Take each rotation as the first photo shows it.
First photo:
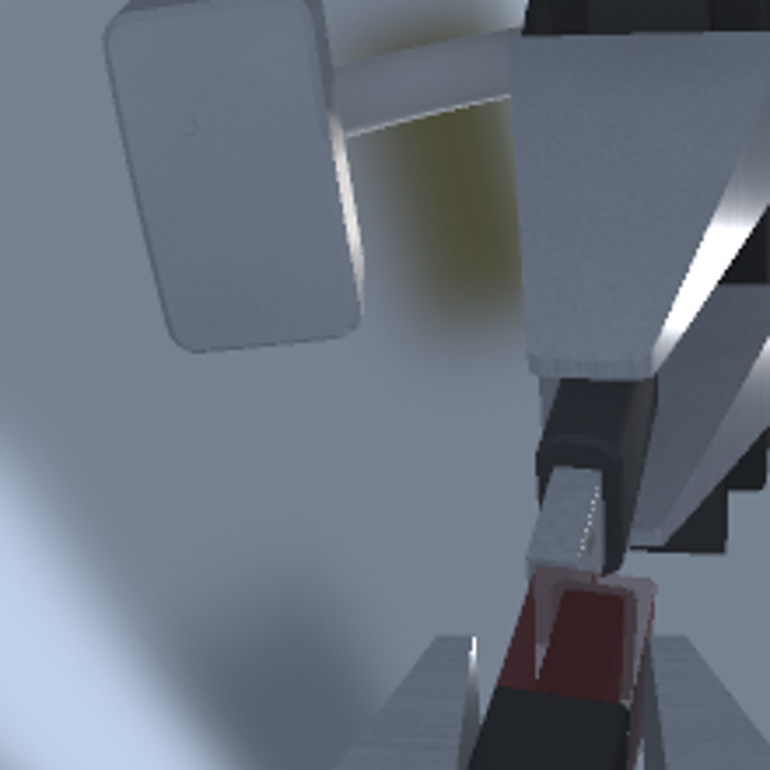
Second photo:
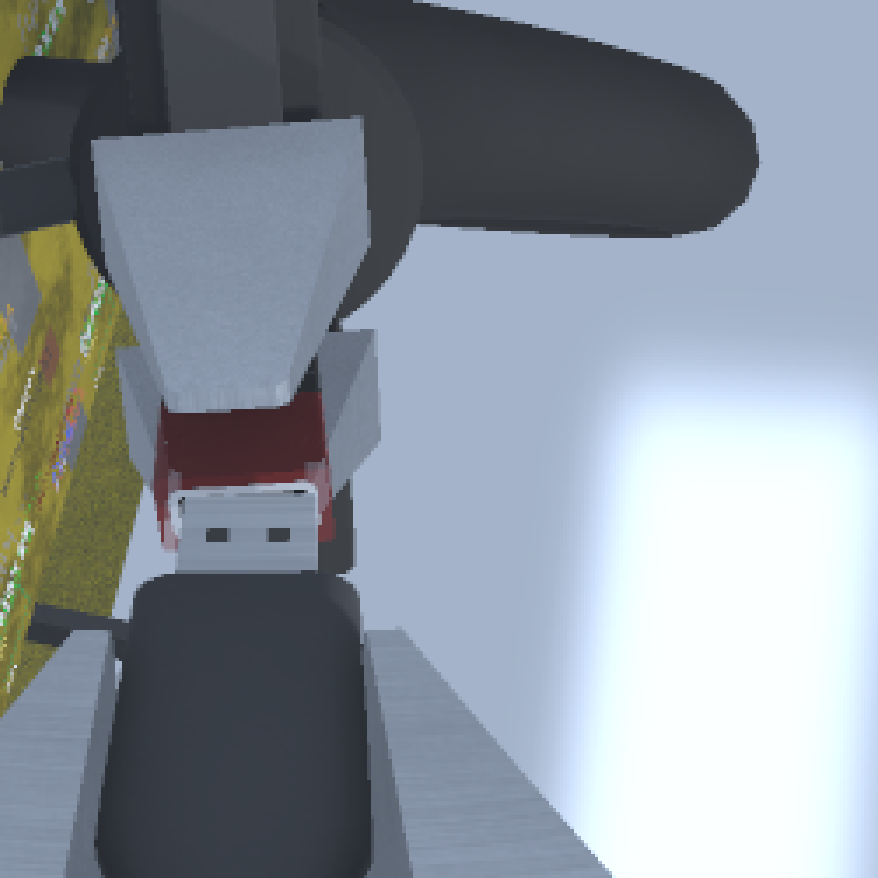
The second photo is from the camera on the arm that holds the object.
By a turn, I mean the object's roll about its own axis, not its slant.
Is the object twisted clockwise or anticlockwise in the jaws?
clockwise
